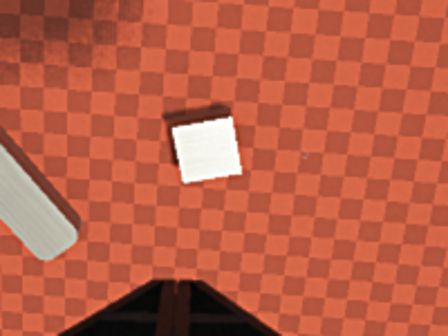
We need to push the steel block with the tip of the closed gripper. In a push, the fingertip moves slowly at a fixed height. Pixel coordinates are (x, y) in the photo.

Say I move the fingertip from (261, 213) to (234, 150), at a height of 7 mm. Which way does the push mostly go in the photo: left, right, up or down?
up

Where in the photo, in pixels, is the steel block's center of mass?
(206, 144)

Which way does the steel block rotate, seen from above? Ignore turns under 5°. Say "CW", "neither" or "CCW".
CCW
